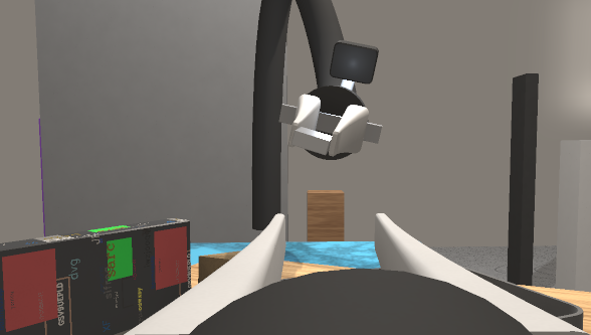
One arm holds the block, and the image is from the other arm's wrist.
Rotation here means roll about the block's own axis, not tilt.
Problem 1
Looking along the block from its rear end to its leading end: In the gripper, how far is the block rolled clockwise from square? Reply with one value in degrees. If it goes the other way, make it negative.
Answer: -5

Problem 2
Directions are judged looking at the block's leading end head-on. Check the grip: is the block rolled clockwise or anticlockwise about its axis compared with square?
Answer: clockwise
